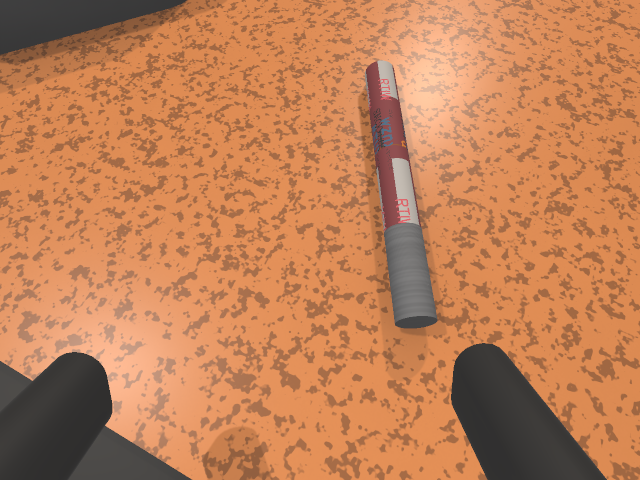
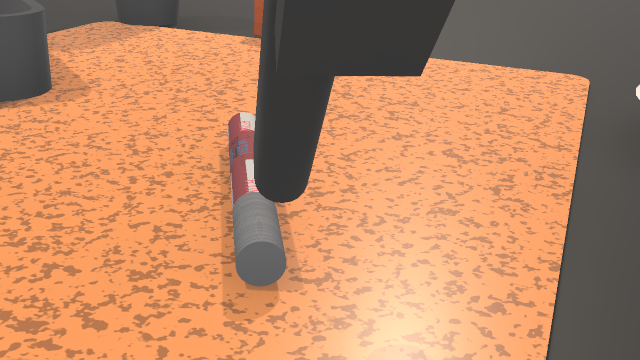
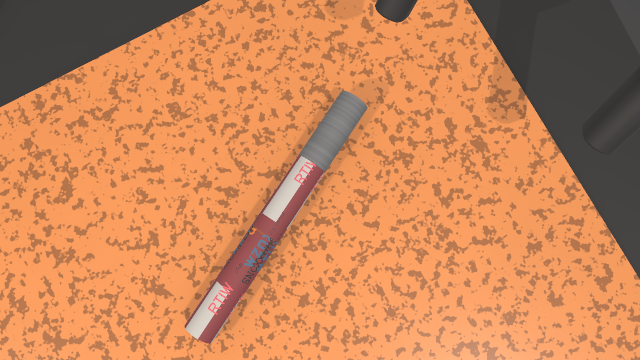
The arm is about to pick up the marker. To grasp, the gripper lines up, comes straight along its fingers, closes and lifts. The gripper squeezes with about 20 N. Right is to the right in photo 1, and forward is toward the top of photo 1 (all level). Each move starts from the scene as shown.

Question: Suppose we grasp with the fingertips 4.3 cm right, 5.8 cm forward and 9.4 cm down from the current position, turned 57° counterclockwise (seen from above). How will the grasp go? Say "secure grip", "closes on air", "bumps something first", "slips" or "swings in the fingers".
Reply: bumps something first

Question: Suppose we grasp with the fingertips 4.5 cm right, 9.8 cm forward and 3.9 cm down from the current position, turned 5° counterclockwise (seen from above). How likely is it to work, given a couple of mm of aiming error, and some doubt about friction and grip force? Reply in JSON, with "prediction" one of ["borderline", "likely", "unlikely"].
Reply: {"prediction": "borderline"}

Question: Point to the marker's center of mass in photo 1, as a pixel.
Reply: (394, 176)

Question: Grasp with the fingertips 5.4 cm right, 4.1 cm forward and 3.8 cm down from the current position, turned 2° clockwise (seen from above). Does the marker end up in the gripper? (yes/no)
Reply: yes

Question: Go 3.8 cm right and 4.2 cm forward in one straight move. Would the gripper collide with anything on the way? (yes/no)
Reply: no

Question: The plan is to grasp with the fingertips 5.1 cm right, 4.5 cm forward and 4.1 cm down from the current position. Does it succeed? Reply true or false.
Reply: true

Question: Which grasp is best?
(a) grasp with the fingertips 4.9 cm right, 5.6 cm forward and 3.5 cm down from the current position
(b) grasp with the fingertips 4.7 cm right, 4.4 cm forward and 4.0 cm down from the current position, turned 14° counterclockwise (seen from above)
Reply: (b)

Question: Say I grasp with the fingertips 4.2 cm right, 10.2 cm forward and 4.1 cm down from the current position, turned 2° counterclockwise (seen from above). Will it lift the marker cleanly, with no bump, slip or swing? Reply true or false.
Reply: true

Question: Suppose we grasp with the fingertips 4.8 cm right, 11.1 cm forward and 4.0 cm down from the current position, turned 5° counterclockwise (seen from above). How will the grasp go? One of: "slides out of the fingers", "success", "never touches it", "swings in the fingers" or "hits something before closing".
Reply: success

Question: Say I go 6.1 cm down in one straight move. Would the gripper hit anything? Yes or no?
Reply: Yes
